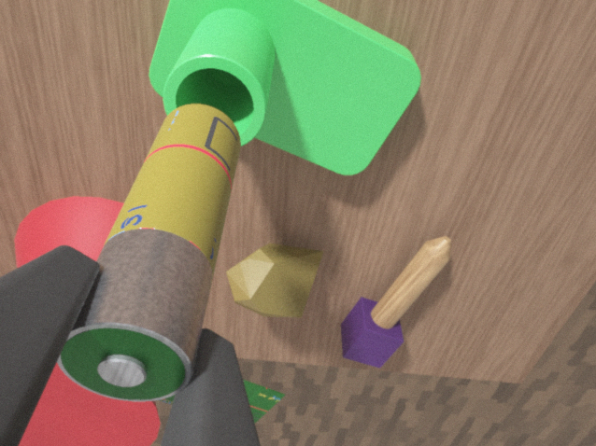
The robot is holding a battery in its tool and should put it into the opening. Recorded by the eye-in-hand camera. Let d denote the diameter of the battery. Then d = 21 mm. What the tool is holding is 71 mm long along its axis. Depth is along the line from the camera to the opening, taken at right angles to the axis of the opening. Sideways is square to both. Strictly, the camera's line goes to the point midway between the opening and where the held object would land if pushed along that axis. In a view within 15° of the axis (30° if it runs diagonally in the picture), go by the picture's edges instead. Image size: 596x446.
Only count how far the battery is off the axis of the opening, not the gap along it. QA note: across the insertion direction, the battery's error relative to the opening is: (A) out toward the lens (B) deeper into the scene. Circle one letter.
B

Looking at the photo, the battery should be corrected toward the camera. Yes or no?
Yes

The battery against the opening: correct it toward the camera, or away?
toward the camera
